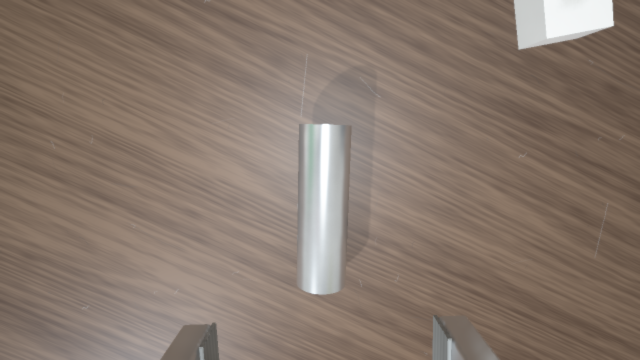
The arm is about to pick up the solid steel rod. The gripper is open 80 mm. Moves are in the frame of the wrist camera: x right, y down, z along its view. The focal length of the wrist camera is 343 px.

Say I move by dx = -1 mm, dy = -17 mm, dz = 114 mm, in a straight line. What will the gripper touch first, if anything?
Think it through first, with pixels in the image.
Path of the gripper's tip: (325, 341) to (322, 240)
Height above the table: 171 mm to 55 mm
Nothing is in the way.
Answer: Nothing

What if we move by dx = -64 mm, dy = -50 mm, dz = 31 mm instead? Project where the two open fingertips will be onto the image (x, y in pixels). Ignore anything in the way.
(100, 204) and (272, 198)

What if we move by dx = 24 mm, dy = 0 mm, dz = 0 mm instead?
(282, 345) and (496, 338)
